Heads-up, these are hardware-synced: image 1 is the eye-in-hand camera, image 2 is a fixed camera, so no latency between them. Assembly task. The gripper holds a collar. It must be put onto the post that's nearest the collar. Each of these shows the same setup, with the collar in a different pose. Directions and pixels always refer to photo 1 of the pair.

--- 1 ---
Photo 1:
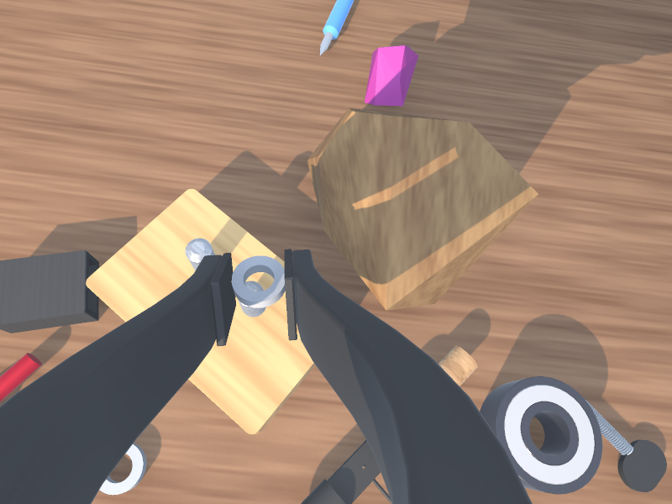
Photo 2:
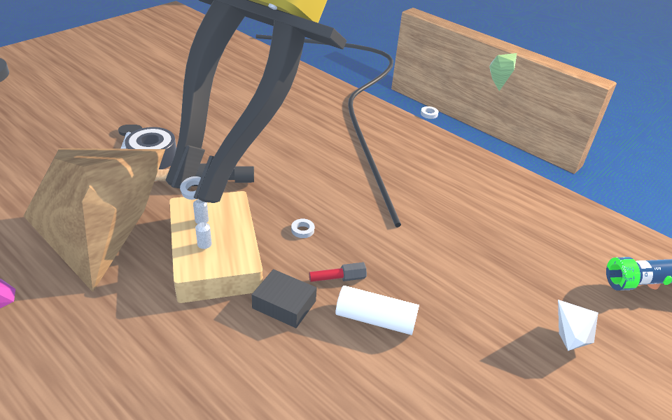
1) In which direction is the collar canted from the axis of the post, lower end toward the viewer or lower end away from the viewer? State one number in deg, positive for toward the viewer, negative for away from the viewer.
12

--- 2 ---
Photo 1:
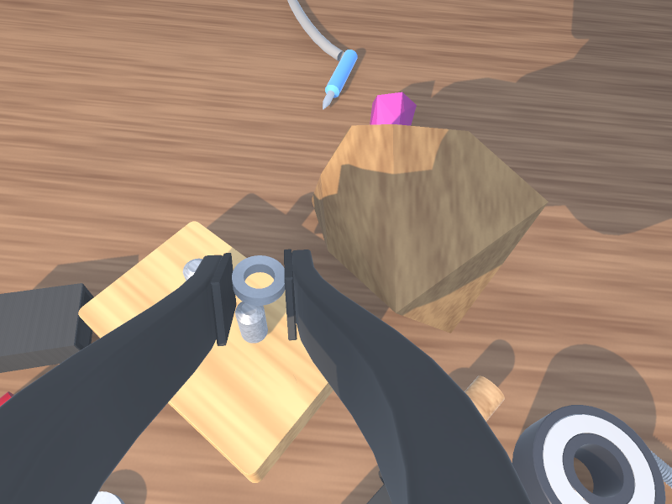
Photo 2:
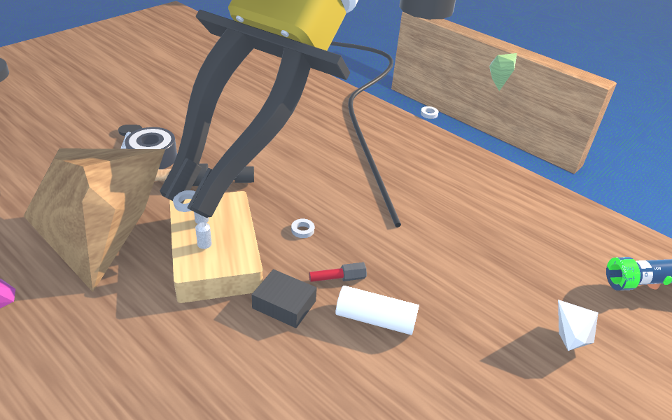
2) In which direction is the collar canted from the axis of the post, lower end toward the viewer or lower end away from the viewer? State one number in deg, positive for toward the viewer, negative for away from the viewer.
5

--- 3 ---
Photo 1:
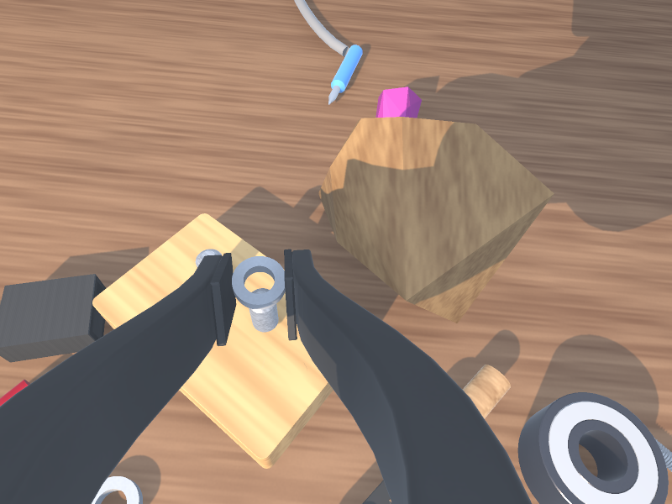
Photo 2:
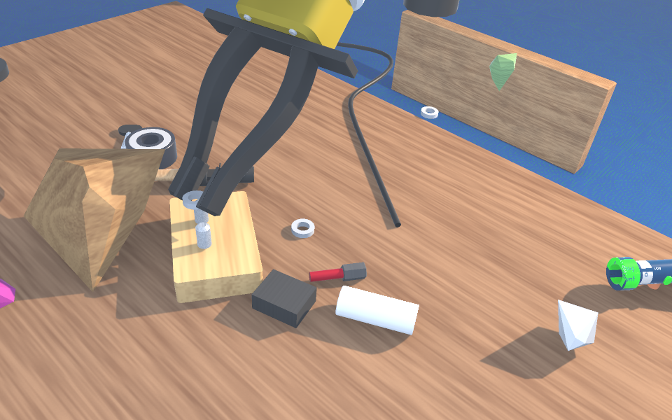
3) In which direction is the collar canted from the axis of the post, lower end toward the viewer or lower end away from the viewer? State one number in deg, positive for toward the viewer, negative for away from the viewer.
-6

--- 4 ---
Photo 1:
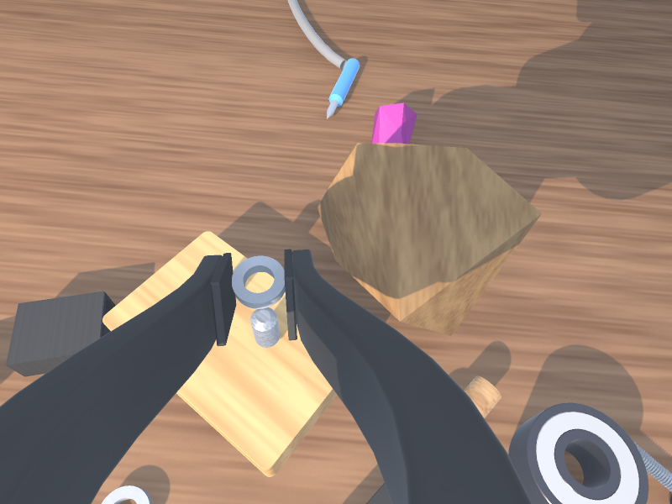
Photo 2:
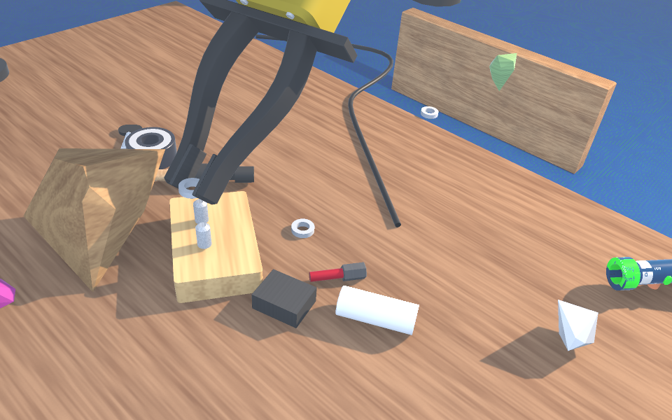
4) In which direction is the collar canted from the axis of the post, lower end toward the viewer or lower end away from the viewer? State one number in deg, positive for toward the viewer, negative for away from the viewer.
-2
